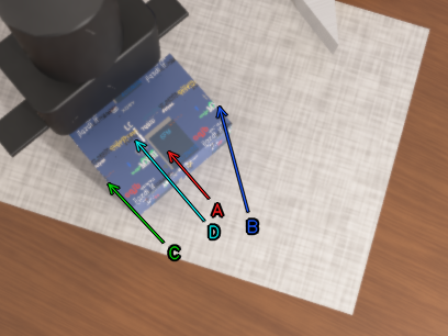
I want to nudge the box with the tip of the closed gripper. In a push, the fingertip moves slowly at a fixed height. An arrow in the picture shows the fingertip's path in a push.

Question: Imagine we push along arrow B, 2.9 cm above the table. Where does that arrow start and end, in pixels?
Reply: From [247, 211] to [219, 107]

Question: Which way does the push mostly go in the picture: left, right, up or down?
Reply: up

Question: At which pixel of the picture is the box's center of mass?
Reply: [153, 138]

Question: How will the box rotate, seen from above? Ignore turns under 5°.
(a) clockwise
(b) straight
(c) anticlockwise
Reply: c
